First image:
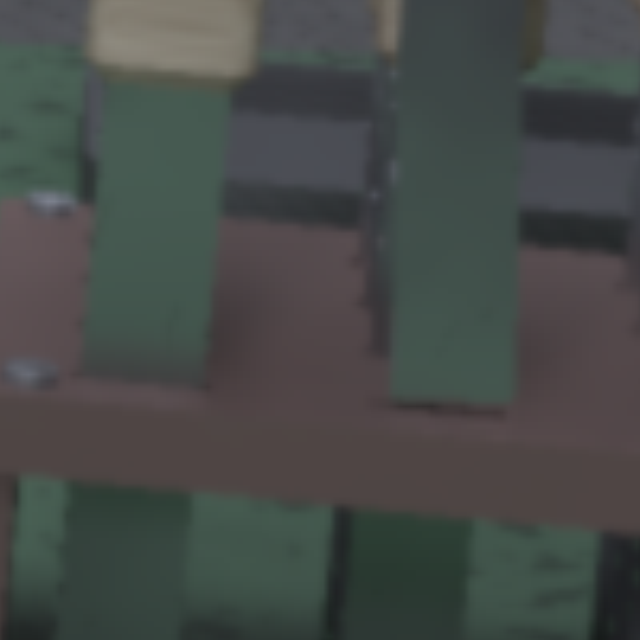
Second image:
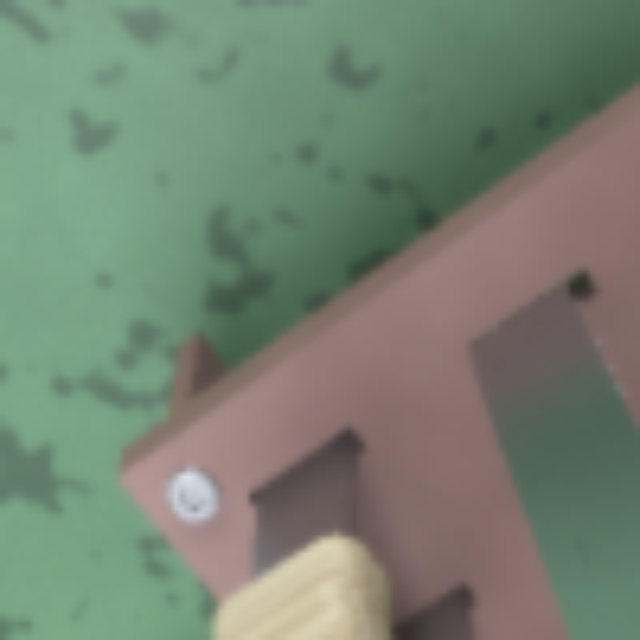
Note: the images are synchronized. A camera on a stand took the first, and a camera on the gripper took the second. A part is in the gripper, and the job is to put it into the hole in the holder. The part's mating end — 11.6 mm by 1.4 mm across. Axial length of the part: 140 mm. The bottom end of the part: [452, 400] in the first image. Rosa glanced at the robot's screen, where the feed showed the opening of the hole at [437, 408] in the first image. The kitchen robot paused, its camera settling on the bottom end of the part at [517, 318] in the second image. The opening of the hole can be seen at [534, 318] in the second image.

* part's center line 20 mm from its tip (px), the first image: [457, 185]
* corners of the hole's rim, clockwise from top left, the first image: [366, 398], [506, 411], [508, 418], [367, 405]
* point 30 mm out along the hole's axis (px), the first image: [467, 91]
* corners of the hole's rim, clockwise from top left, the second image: [471, 343], [583, 267], [599, 293], [487, 368]
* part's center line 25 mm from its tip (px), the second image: [562, 424]
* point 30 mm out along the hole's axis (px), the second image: [559, 440]
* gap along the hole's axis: 0.1 cm
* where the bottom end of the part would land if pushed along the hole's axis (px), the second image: [517, 314]
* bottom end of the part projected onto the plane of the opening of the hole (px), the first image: [451, 413]

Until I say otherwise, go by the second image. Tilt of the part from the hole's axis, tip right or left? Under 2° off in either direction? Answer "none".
left

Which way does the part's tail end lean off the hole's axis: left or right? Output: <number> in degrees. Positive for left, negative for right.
-5

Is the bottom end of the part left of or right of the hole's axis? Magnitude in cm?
0.2 cm left

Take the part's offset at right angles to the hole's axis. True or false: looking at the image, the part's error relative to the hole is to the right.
False

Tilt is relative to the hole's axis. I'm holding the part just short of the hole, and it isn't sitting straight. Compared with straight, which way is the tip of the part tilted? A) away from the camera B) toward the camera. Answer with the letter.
B

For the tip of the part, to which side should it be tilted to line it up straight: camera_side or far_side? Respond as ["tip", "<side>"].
["tip", "far_side"]
